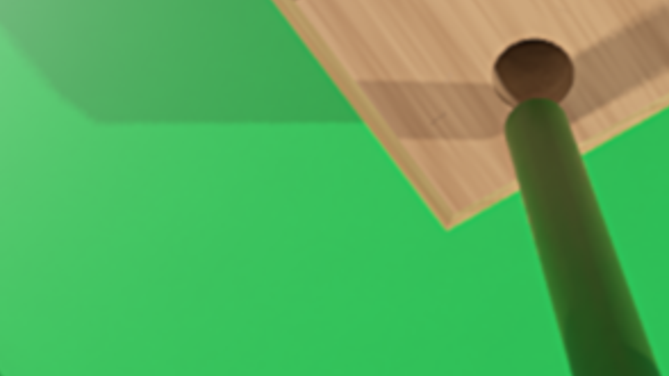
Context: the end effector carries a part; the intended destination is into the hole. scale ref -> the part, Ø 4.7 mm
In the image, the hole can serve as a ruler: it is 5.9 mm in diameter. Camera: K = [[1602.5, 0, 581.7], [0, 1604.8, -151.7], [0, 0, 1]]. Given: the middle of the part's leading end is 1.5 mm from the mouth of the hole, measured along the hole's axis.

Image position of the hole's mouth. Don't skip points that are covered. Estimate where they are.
[533, 75]

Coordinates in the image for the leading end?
[534, 123]

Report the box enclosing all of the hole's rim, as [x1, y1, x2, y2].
[491, 37, 574, 111]

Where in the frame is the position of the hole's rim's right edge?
[574, 71]

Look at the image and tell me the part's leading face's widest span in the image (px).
46 px

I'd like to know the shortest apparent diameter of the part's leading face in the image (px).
41 px

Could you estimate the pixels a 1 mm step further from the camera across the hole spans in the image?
12.5

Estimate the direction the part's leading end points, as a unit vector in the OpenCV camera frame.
[-0.18, -0.31, 0.93]

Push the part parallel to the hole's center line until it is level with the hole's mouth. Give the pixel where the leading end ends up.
[533, 112]

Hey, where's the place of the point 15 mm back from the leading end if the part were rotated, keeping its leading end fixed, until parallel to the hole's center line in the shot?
[546, 245]

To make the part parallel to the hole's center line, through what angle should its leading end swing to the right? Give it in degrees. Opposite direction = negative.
+6.2

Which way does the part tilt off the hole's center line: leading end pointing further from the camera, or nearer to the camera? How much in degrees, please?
further, 1.5°

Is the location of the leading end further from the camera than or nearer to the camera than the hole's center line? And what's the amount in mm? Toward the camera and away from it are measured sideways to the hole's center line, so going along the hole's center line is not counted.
further, 3 mm

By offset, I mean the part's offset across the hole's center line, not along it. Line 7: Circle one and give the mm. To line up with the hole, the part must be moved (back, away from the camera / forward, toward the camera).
Forward, toward the camera, 3 mm
